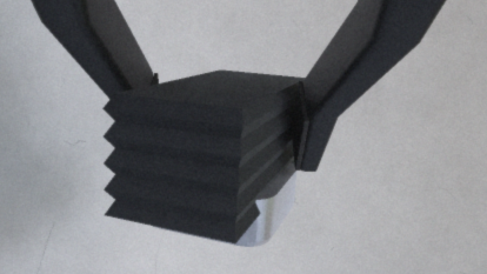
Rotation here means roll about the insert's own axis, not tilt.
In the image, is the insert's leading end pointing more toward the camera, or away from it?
Away
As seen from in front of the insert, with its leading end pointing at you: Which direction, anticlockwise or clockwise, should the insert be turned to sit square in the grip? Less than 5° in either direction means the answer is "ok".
Clockwise
